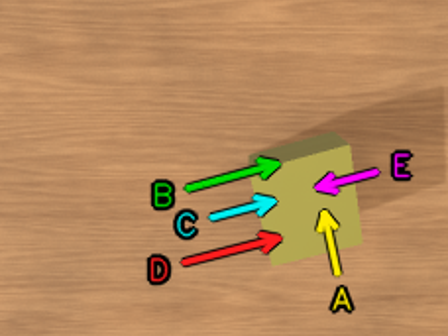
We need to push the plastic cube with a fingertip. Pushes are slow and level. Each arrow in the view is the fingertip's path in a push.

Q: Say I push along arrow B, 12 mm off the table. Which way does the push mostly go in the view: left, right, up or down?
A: right

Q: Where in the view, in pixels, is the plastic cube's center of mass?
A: (303, 197)

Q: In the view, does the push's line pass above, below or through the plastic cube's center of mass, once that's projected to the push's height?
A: Above it

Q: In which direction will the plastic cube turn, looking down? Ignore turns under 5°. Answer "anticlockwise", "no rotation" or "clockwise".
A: clockwise
